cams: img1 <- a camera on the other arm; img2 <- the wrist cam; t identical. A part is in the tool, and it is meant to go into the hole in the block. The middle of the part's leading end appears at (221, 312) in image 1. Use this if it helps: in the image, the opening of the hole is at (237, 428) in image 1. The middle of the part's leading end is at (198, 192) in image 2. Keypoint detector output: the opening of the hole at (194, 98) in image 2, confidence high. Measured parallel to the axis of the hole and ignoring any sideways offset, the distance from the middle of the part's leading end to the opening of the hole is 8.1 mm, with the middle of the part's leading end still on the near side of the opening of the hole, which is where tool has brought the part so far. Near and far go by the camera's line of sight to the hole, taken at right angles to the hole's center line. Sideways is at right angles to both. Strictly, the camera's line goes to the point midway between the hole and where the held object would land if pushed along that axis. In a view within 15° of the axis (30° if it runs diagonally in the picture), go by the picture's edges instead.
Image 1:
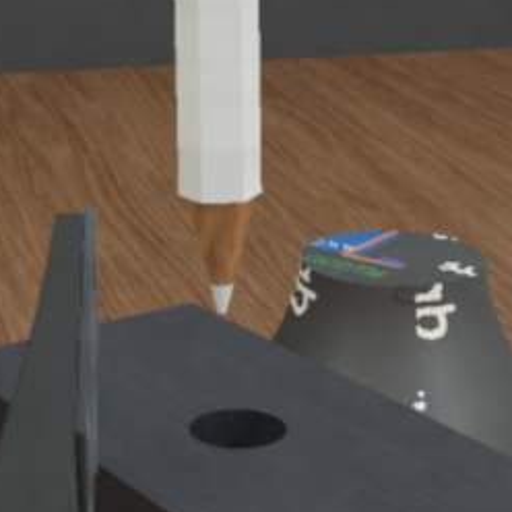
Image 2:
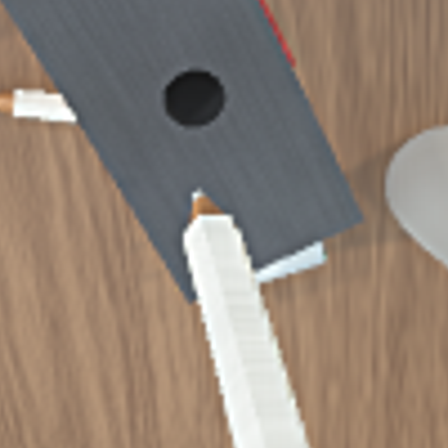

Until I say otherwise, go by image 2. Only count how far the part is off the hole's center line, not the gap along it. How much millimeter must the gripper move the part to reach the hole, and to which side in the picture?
4 mm to the right
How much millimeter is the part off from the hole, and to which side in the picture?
4 mm to the left
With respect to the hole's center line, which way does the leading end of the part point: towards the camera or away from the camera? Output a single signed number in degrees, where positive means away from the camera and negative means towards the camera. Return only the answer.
-1
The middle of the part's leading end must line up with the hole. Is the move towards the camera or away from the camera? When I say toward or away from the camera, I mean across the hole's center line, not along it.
towards
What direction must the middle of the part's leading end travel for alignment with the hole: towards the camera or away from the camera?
towards
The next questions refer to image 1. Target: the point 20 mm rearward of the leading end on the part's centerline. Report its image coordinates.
(218, 134)
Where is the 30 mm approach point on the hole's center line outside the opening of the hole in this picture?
(237, 145)
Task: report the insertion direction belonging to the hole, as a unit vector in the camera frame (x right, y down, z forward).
[0.01, 0.99, 0.16]
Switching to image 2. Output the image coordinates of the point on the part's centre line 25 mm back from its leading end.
(224, 279)
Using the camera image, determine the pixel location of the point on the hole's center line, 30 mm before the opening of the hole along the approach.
(224, 187)
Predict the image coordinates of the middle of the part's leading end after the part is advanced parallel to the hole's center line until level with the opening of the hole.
(191, 169)
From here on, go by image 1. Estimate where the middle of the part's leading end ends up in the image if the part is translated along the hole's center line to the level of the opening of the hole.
(222, 381)
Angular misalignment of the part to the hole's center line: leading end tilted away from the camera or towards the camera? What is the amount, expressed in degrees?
1 degree towards
